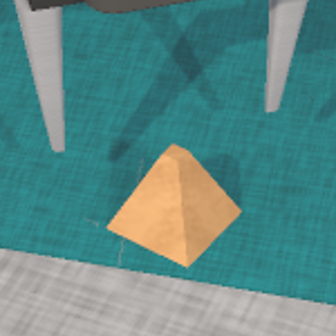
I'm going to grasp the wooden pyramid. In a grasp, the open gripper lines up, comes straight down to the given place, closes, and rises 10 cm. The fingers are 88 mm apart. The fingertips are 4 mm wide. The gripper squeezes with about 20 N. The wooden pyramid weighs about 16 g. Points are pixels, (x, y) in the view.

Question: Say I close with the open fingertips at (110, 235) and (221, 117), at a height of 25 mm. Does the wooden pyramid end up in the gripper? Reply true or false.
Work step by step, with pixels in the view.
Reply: Way in: clear.
The fingers overlap it by 13 mm from their tips.
Width at the pads: 19 mm
Once gripped, the pads press on it about 25° from head-on.
Weight: about 16 g
Center of mass: (174, 199), 3 mm horizontally from the middle of where it's gripped
The pads can hold that.
Answer: true
